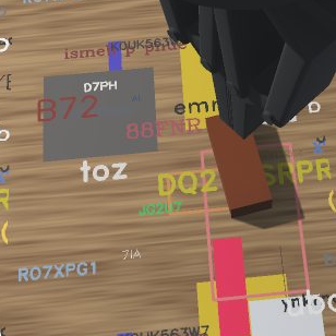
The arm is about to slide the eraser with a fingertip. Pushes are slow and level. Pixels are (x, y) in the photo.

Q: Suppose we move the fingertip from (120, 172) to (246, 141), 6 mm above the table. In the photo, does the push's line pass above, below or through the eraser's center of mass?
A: Above it

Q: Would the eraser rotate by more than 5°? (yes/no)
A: yes
